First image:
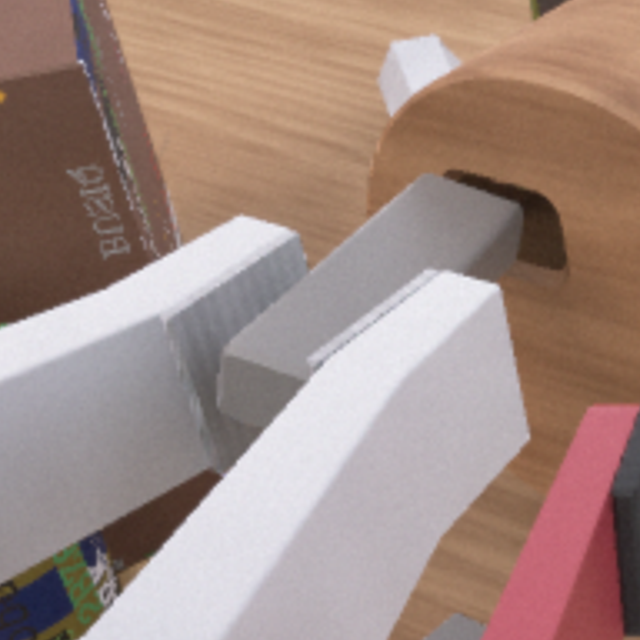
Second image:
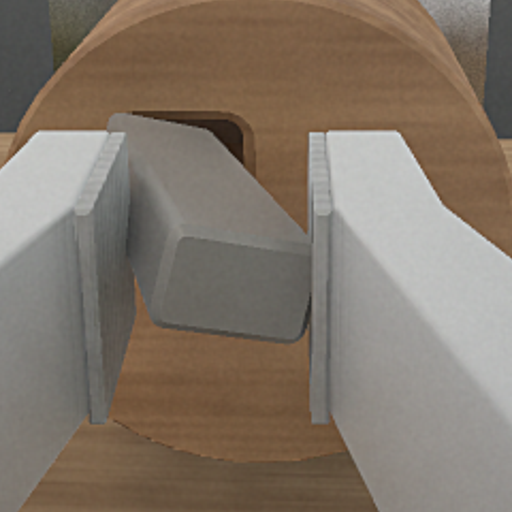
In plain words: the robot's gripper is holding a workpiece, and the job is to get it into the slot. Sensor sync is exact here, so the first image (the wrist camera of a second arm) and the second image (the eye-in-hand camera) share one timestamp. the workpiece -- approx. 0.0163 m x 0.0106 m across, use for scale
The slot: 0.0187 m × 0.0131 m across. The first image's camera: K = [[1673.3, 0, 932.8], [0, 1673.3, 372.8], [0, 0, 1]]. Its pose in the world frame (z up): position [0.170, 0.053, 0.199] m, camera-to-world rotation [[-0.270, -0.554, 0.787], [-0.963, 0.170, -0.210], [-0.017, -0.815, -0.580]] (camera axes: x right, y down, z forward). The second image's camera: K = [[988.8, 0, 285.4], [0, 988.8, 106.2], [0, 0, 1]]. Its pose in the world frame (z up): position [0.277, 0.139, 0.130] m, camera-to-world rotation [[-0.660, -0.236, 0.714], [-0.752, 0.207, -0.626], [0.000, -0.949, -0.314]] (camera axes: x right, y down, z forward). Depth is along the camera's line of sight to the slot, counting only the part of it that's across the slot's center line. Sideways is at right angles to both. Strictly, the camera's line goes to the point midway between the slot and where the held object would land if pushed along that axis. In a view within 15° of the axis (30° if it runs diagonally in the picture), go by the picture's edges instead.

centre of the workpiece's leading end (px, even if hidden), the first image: (470, 217)
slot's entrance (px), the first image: (504, 229)
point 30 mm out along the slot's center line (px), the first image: (362, 331)
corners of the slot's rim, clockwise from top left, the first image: (446, 177), (548, 204), (561, 281), (462, 253)
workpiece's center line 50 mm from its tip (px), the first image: (302, 381)
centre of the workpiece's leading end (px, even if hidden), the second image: (155, 153)
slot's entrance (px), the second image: (182, 163)
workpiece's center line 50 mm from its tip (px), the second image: (228, 269)
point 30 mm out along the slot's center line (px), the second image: (152, 252)
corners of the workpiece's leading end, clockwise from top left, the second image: (114, 116), (208, 134), (194, 189), (101, 173)
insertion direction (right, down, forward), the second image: [0.02, -0.31, 0.95]
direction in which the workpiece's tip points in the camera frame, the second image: [-0.27, -0.19, 0.94]
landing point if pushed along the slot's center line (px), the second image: (158, 147)
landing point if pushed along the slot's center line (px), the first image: (482, 208)
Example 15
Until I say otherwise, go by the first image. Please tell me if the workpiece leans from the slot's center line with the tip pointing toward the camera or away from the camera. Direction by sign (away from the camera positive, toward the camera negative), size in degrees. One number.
+17.7
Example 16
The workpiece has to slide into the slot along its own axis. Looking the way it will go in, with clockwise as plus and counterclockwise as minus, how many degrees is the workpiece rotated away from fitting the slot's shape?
+15.6°
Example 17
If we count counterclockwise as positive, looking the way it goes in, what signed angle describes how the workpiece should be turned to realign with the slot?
15.6°
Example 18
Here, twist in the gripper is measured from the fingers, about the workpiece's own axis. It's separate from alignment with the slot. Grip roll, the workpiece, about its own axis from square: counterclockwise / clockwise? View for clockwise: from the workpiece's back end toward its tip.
clockwise
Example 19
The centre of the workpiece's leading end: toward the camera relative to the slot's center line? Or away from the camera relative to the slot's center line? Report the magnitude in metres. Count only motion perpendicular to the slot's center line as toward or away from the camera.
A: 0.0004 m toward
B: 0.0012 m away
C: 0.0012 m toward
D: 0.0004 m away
B
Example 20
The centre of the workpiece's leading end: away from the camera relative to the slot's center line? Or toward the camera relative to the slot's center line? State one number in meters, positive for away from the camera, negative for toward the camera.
+0.0012
